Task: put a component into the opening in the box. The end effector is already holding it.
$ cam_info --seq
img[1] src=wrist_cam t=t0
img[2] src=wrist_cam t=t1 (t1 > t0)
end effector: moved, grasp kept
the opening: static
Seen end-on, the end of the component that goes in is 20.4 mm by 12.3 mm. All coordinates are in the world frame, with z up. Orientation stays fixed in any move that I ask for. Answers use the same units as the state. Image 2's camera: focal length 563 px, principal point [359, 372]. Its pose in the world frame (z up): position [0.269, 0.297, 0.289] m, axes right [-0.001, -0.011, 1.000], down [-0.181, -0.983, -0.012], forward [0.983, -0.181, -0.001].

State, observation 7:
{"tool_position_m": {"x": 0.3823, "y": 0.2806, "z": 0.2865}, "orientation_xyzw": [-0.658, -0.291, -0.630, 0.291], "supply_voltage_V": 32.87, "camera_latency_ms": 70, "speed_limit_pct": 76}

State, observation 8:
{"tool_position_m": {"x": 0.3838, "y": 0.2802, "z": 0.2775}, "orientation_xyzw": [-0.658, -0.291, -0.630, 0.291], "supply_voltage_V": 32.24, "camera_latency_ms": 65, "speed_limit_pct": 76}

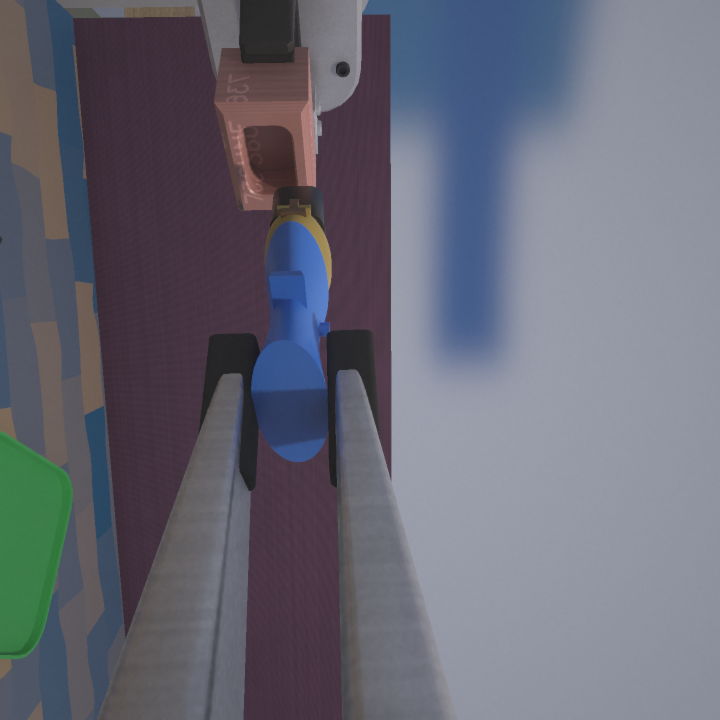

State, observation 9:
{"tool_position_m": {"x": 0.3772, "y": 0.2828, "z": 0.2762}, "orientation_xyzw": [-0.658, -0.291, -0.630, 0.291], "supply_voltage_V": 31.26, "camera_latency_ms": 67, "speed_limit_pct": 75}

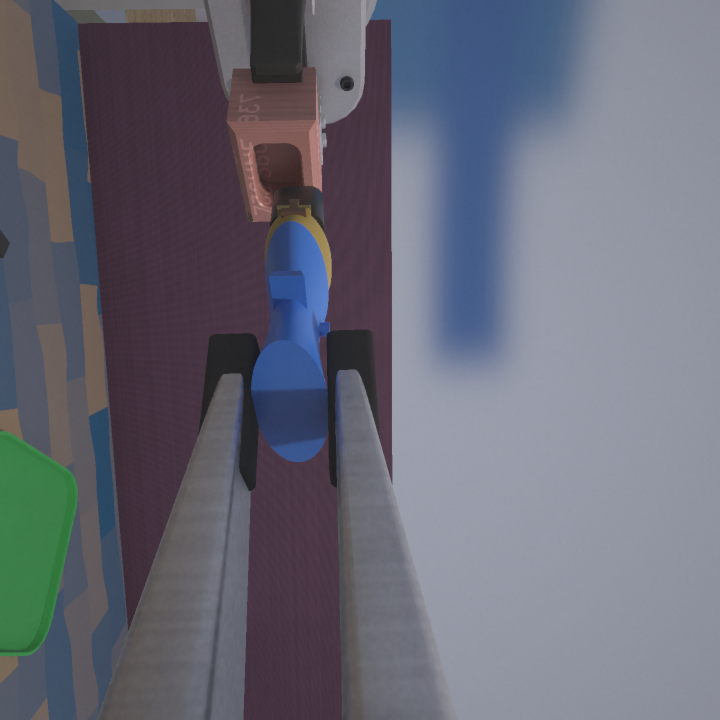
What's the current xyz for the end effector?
{"x": 0.3772, "y": 0.2828, "z": 0.2762}
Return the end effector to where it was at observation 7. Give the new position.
{"x": 0.3823, "y": 0.2806, "z": 0.2865}
